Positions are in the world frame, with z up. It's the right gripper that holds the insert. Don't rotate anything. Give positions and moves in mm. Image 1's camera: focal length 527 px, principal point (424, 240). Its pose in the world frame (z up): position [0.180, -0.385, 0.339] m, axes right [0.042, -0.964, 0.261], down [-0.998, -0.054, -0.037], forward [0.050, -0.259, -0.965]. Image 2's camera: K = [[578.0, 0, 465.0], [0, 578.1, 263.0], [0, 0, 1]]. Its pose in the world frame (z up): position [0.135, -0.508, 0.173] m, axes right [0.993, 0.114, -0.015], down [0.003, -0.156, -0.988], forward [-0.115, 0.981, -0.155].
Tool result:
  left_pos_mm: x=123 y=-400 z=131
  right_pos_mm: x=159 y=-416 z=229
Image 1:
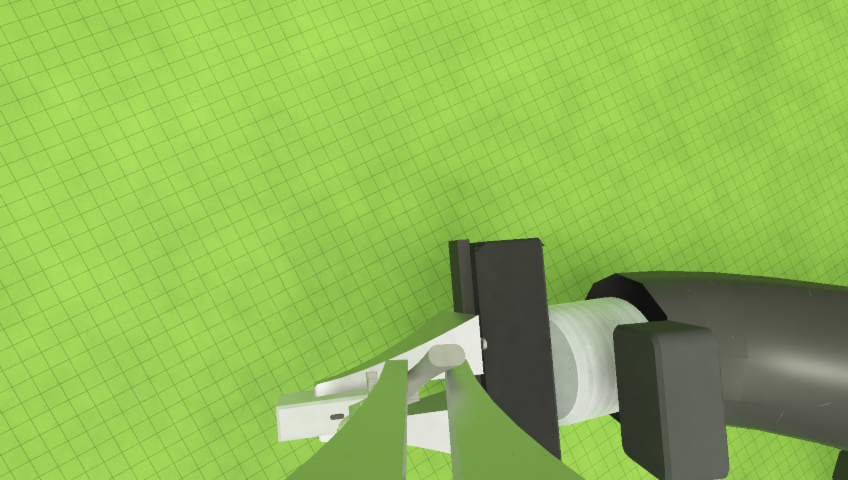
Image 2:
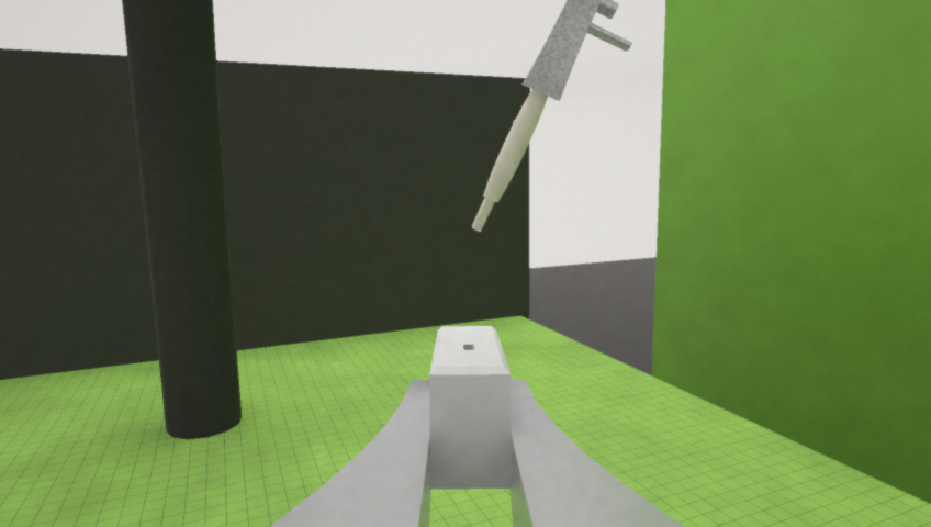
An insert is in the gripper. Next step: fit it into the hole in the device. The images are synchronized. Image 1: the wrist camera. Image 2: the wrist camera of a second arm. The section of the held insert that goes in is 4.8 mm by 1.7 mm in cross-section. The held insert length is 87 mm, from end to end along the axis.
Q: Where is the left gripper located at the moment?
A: x=123 y=-400 z=131
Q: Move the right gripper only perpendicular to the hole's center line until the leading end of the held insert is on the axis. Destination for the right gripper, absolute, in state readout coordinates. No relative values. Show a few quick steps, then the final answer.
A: Now at x=159 y=-416 z=229
Move by x=-2 y=2 z=0
x: 159 - 2 = 157
y: -416 + 2 = -414
z: 229 + 0 = 229
=> x=157 y=-414 z=229
